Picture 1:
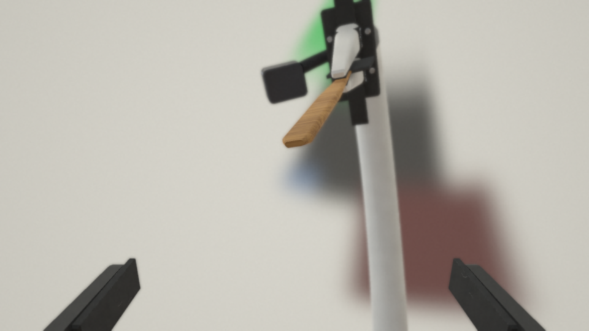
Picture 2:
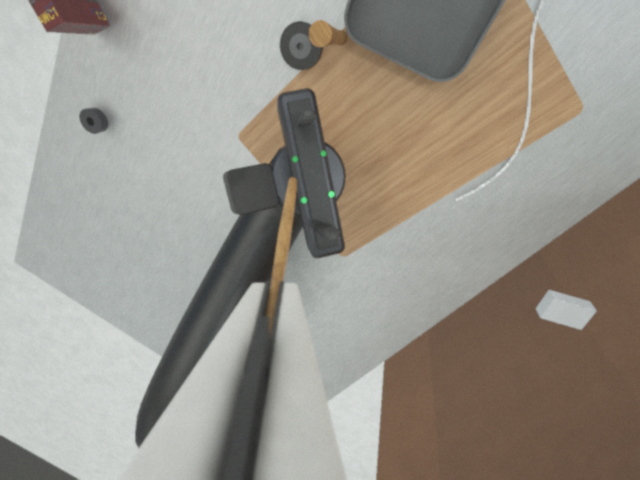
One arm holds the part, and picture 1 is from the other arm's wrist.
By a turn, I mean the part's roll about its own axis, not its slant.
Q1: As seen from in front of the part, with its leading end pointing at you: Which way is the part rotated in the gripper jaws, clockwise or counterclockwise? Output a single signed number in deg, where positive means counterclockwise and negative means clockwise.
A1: +4
